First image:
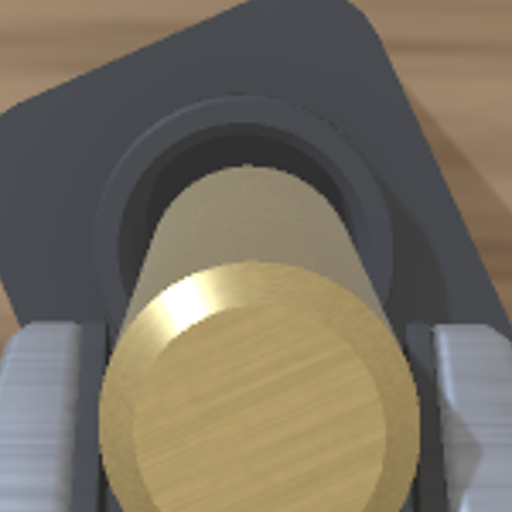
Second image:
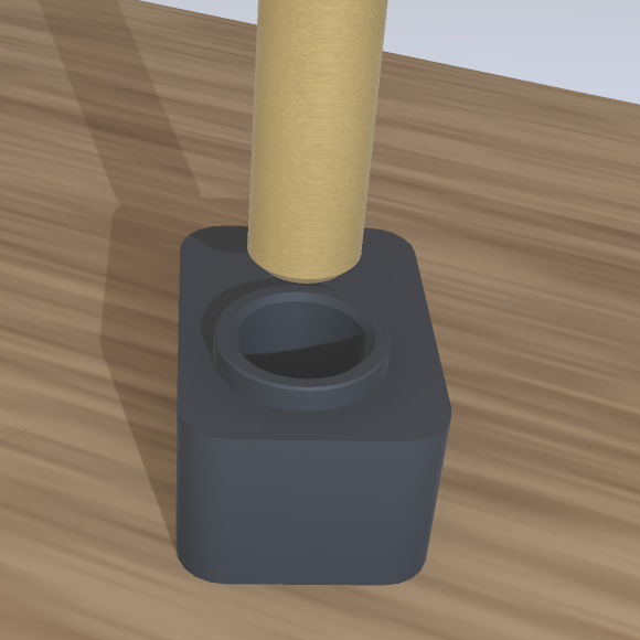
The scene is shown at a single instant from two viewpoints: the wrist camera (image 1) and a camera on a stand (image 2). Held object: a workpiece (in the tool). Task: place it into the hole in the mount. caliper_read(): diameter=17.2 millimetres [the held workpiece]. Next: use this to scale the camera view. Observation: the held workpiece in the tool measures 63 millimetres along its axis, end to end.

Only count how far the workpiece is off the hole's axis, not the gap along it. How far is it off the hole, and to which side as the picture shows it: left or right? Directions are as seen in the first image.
0.7 mm to the right
